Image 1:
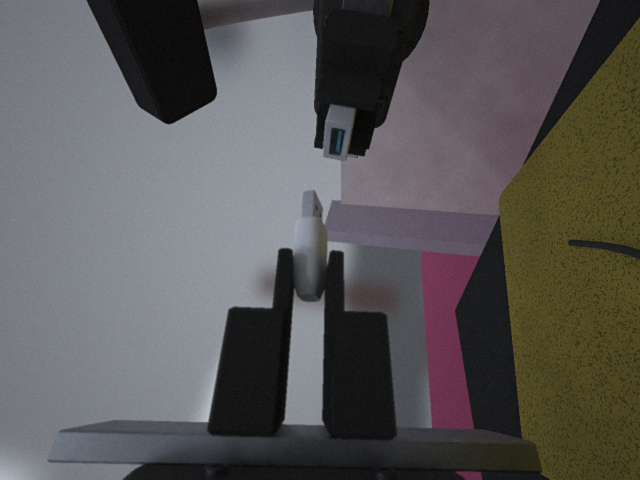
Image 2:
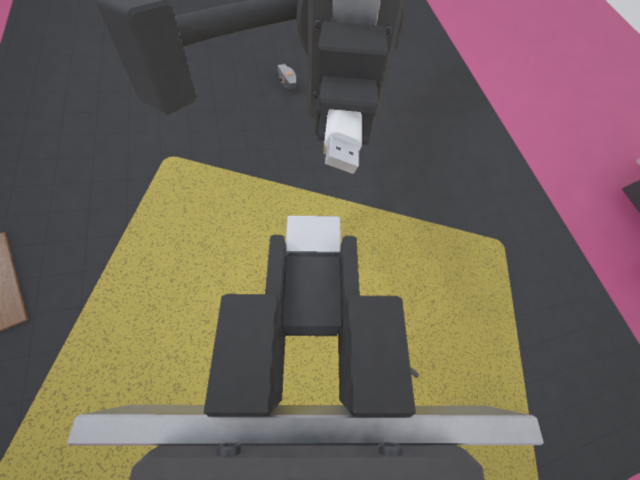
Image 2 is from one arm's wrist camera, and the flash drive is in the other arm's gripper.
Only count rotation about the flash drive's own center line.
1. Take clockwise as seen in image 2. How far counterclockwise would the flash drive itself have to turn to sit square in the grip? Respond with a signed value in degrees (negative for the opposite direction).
+18

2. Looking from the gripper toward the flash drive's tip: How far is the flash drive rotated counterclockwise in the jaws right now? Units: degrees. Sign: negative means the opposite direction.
+18
